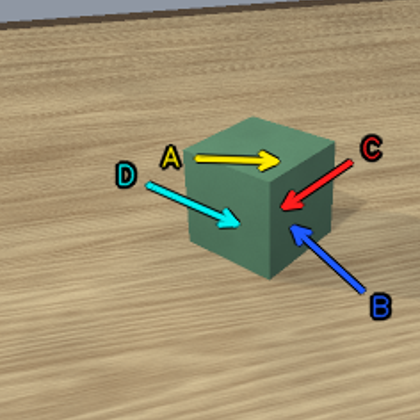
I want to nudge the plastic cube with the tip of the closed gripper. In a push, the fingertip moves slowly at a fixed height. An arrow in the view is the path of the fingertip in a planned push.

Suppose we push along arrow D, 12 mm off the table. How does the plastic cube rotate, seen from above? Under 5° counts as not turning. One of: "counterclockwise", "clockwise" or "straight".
counterclockwise
